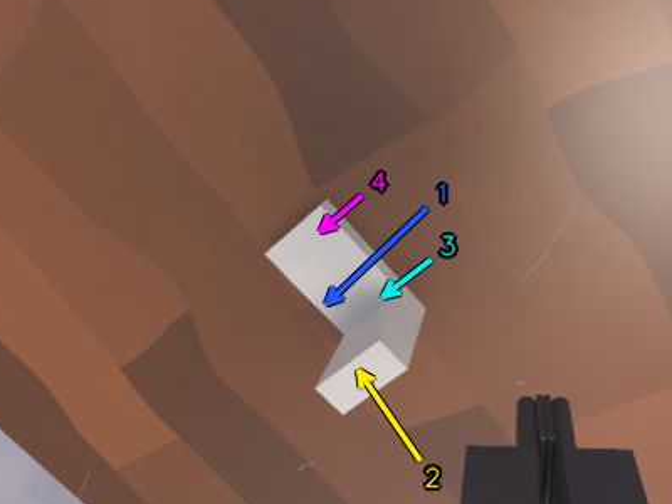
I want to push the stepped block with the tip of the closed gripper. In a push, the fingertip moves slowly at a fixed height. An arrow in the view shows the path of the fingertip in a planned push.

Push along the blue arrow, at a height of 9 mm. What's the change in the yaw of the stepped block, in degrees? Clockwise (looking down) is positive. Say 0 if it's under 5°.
-52
